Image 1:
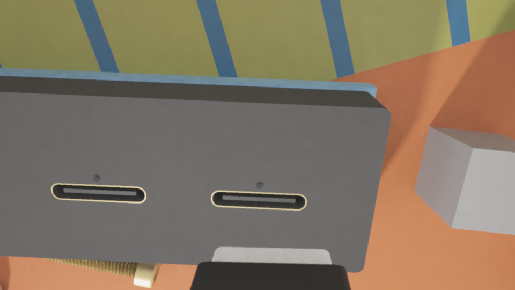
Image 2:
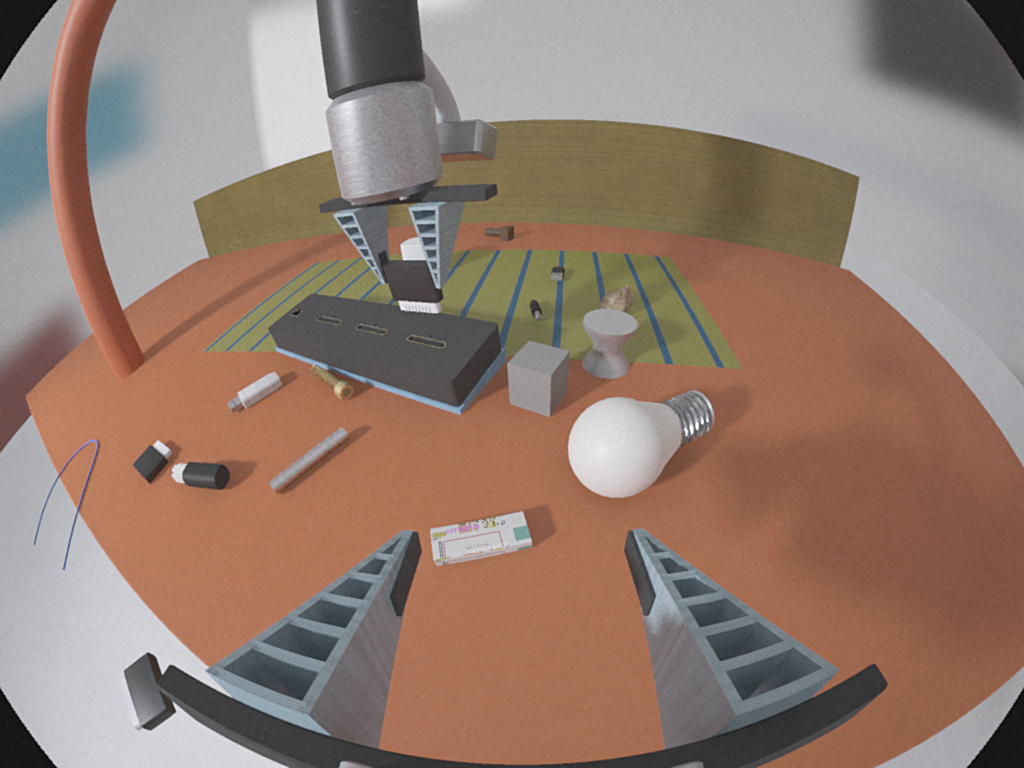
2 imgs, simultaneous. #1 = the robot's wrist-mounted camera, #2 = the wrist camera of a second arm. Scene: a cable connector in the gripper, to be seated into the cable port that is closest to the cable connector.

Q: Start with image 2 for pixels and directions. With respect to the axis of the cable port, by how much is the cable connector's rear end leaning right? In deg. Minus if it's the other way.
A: 0
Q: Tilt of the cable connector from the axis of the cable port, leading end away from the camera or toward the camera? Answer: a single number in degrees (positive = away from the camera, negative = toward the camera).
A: -2
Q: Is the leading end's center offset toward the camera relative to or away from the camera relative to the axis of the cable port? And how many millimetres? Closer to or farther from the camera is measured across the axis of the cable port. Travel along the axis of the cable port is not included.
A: Toward, 3.4 mm
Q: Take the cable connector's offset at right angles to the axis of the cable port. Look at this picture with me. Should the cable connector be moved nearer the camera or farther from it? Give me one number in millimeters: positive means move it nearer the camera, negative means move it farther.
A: -3.4 mm
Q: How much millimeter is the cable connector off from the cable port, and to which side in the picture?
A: 2.3 mm to the right
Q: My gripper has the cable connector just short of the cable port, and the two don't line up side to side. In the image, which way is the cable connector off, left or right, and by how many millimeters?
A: Right, 2.3 mm
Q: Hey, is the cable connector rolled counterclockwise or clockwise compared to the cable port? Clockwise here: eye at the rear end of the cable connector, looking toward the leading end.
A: Counterclockwise
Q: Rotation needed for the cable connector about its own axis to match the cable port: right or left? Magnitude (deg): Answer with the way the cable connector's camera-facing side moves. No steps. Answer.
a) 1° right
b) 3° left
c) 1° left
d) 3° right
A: b
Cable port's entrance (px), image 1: [258, 200]
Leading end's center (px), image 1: [271, 255]
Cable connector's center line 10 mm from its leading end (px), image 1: [270, 281]
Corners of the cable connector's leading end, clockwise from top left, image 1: [214, 246], [329, 248], [328, 264], [215, 261]
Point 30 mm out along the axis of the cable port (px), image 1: [256, 260]
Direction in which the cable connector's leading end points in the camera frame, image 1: [0.06, -0.35, 0.94]
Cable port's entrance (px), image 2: [426, 341]
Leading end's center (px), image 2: [420, 309]
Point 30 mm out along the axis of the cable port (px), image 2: [415, 303]
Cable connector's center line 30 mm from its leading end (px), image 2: [408, 266]
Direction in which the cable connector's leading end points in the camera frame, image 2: [0.12, 0.74, 0.66]
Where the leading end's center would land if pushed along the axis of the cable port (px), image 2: [430, 343]
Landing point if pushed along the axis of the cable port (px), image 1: [270, 203]
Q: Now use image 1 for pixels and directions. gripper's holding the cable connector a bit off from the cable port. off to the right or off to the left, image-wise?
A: to the right
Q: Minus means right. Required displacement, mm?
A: 4.0 mm
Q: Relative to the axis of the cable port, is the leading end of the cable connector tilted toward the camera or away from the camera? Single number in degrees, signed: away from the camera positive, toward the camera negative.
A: 1
